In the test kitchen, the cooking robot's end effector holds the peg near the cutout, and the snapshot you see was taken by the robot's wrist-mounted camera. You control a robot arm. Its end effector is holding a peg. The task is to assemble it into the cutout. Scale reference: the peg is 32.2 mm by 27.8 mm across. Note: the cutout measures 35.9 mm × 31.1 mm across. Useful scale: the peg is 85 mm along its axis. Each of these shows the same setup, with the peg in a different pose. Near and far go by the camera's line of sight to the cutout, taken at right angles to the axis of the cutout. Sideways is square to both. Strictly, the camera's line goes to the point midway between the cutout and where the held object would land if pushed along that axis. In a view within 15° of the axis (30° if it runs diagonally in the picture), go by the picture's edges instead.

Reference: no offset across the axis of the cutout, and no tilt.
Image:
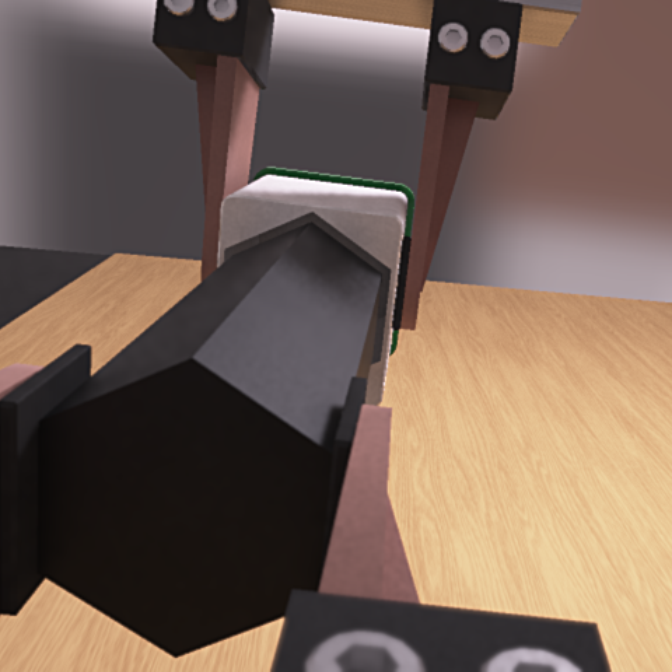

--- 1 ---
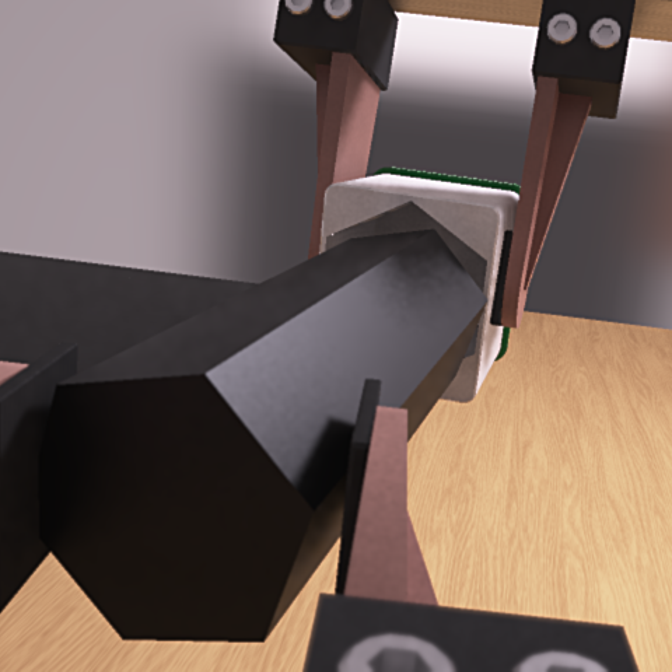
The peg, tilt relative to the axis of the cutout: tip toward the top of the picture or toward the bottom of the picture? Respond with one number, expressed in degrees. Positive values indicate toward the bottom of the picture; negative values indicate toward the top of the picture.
-3
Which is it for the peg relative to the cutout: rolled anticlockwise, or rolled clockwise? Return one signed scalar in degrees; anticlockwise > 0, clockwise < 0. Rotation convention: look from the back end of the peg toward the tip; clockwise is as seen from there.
-15
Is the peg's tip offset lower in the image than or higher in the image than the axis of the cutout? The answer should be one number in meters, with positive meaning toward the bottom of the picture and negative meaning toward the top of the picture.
0.002
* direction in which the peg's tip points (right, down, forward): [0.24, -0.27, 0.93]

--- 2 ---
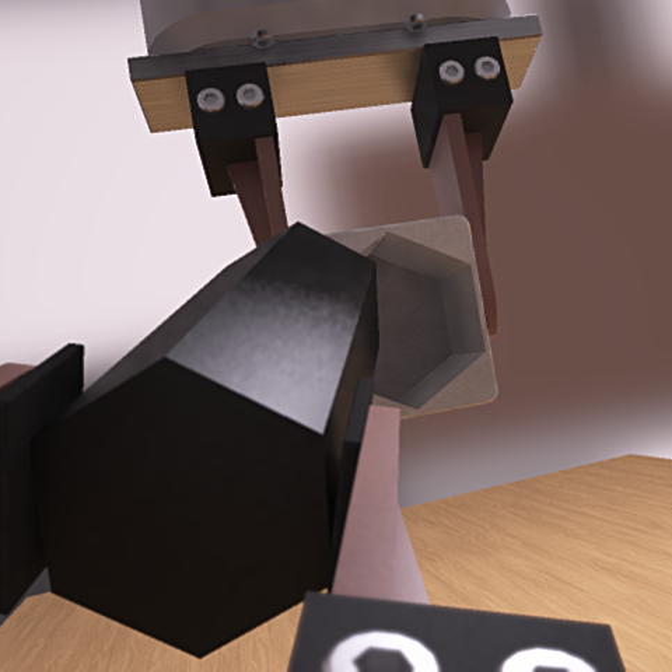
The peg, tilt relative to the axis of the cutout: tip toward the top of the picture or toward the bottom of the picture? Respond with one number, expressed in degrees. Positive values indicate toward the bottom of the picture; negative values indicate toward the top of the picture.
-18
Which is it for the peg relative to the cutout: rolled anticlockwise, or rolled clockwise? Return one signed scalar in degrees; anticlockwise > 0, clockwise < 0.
-7
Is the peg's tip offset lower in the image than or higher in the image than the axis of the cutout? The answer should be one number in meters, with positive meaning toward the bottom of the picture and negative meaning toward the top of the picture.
-0.002
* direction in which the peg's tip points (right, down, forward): [-0.01, -0.27, 0.96]

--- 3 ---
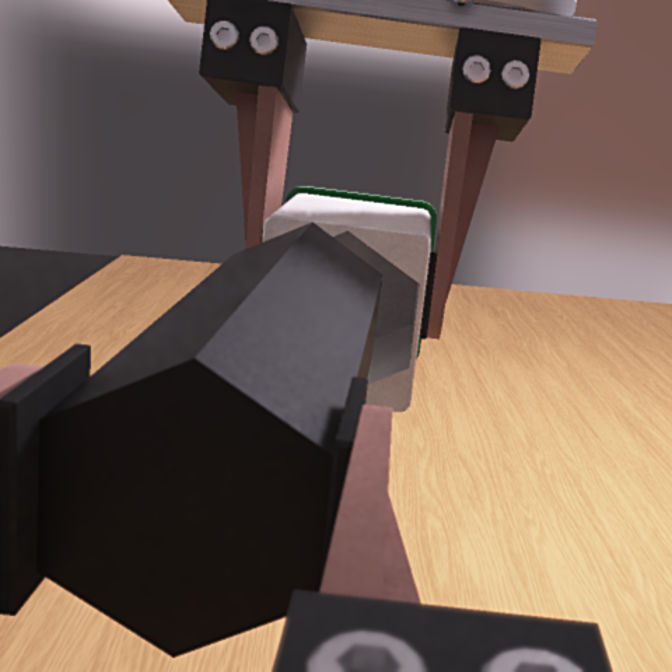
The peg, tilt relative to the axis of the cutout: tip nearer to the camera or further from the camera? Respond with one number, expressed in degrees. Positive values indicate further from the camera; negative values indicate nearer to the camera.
0
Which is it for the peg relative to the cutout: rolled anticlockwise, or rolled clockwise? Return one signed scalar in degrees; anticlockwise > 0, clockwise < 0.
-1
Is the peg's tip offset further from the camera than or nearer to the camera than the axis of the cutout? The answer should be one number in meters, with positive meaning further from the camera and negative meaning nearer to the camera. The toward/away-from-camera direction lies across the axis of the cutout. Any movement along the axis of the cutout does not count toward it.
-0.003
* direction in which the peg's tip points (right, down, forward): [-0.01, -0.27, 0.96]

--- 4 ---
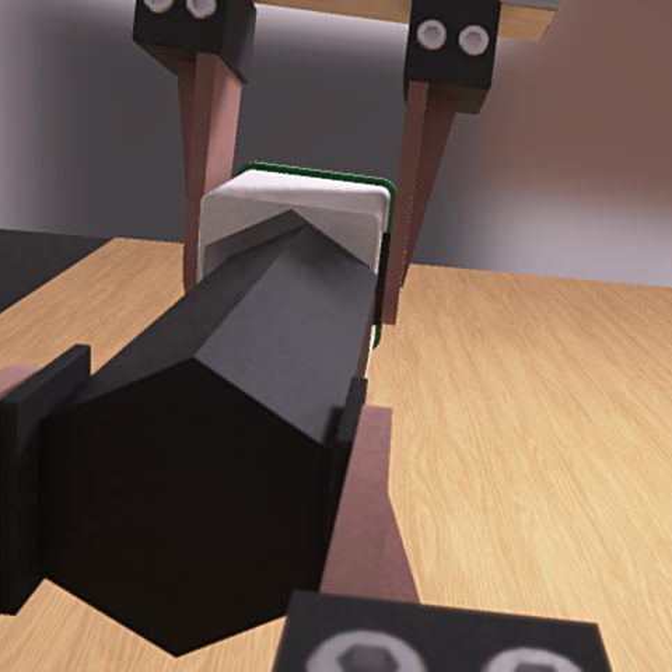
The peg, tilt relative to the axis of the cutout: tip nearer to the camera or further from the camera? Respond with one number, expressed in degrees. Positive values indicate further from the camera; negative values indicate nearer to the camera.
2
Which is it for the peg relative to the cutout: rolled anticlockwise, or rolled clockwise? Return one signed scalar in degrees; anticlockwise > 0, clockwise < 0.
0
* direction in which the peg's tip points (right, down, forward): [-0.02, -0.27, 0.96]

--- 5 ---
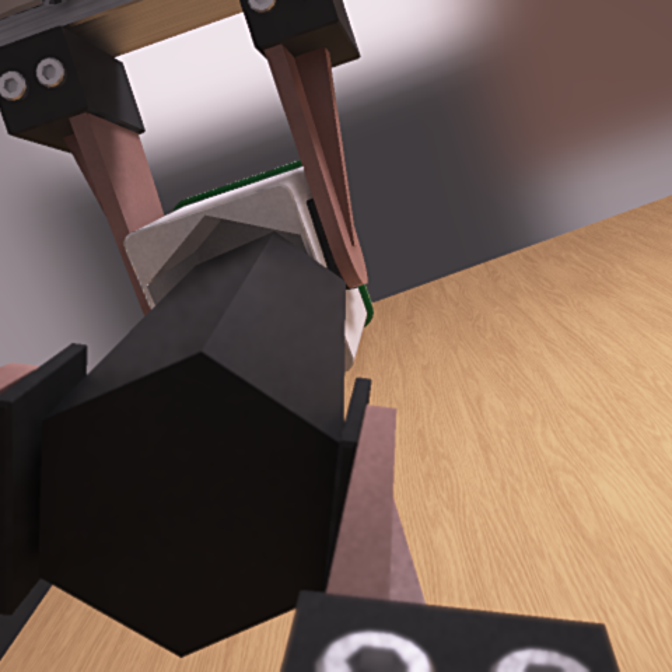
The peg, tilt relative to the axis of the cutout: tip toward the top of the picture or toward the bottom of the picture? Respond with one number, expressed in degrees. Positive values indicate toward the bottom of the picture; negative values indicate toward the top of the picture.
1
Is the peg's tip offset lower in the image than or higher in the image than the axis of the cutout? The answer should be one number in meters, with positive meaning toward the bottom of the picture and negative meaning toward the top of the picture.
0.002
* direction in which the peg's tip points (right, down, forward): [-0.10, -0.25, 0.96]

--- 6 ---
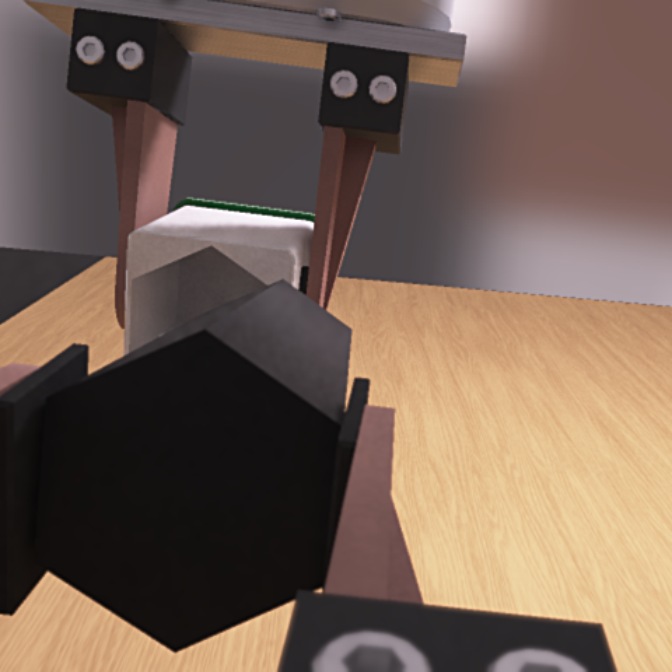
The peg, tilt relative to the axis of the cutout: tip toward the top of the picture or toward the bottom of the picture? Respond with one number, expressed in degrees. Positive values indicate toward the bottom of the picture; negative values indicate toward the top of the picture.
9
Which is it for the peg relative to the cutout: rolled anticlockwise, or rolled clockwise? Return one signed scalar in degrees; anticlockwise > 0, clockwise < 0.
0
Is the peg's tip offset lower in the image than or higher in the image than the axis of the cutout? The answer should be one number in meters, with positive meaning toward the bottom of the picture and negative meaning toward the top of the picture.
0.002
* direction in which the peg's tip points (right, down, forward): [-0.08, -0.12, 0.99]
